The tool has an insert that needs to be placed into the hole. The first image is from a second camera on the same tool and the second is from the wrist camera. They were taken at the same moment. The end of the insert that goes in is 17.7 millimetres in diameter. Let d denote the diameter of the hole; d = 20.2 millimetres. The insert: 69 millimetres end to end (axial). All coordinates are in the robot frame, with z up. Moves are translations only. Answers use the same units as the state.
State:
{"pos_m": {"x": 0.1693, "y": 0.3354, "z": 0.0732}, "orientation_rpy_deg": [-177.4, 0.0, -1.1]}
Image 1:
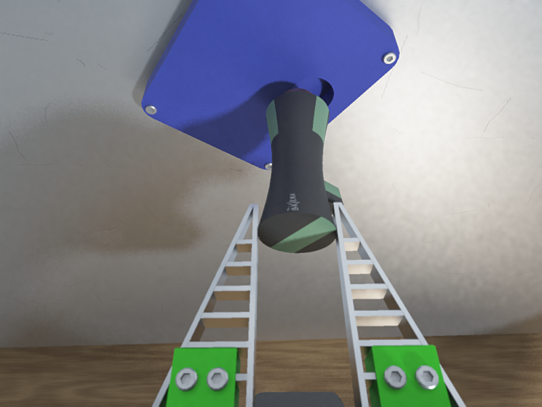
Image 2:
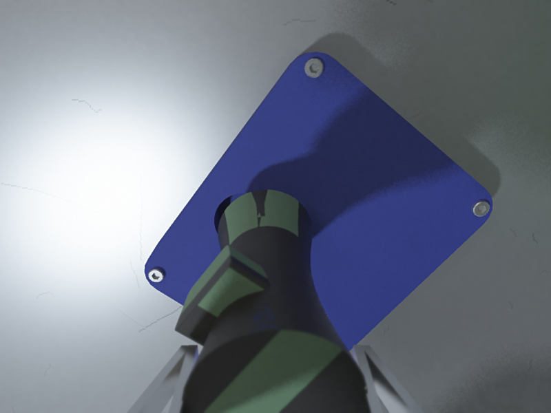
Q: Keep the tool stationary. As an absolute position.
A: {"x": 0.1693, "y": 0.3354, "z": 0.0732}
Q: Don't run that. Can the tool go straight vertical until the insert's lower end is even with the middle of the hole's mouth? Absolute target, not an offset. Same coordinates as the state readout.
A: {"x": 0.1693, "y": 0.3354, "z": 0.0700}
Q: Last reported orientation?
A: [-177.4, 0.0, -1.1]
